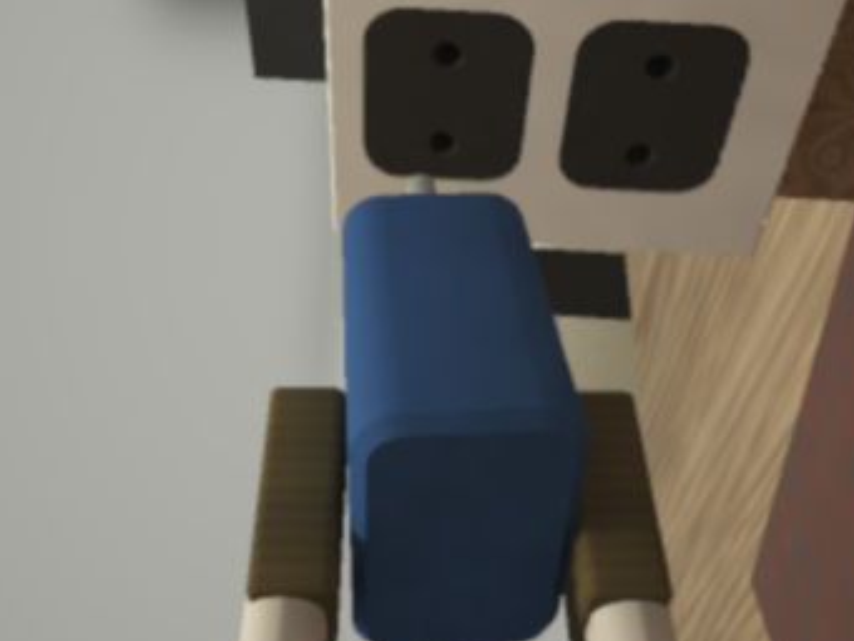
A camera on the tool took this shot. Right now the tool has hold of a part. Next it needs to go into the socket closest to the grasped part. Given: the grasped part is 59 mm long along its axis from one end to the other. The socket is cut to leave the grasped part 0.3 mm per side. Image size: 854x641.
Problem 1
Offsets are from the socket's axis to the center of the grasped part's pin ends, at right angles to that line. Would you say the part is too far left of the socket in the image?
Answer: Yes
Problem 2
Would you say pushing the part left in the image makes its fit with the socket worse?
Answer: Yes
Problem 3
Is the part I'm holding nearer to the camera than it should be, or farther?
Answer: It's farther than it should be.
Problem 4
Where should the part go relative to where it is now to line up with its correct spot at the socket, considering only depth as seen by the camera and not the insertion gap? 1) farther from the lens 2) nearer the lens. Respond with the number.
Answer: 2
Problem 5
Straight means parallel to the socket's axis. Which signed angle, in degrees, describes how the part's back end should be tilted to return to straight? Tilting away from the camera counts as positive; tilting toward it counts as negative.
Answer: +8°
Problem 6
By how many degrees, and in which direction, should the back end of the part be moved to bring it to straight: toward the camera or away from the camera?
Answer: 8°, away from the camera
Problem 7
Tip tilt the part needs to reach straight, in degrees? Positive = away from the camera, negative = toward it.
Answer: -8°
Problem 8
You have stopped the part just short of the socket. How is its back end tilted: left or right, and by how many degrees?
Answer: Right, 8°
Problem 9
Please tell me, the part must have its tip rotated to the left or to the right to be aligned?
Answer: To the right.
